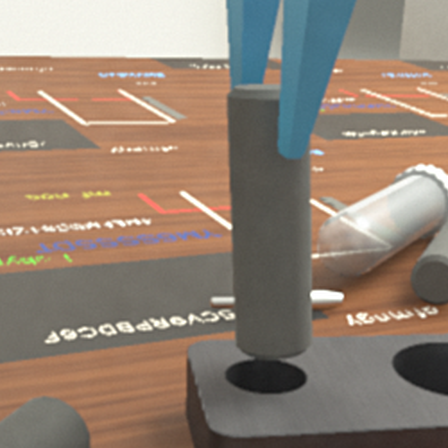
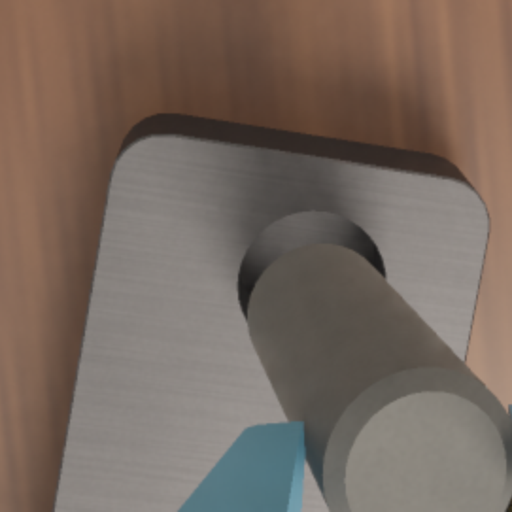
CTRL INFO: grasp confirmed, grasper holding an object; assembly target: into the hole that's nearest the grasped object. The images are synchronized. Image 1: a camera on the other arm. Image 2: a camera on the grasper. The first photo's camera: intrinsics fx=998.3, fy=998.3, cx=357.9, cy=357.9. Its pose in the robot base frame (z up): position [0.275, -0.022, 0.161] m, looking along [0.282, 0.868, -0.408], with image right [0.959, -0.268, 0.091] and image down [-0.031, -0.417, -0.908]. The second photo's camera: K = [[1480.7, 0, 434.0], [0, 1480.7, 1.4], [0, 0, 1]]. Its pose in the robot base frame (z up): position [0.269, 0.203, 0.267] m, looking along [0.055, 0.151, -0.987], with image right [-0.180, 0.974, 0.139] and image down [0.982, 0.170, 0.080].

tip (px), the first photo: [274, 349]
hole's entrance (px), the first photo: [266, 375]
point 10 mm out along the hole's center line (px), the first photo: [268, 343]
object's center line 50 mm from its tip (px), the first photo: [270, 168]
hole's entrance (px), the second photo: [312, 284]
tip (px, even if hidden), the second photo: [316, 311]
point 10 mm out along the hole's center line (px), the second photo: [316, 302]
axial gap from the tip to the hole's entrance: 8 mm
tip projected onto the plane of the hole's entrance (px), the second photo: [313, 296]
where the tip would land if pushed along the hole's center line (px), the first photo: [272, 374]
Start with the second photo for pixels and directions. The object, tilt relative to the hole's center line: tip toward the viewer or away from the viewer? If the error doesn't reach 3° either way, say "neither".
neither
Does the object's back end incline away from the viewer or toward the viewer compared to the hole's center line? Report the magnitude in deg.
toward, 1°
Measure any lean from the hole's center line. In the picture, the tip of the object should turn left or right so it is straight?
right
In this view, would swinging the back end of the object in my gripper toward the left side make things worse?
No
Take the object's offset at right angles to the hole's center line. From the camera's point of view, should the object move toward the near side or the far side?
Toward the near side.
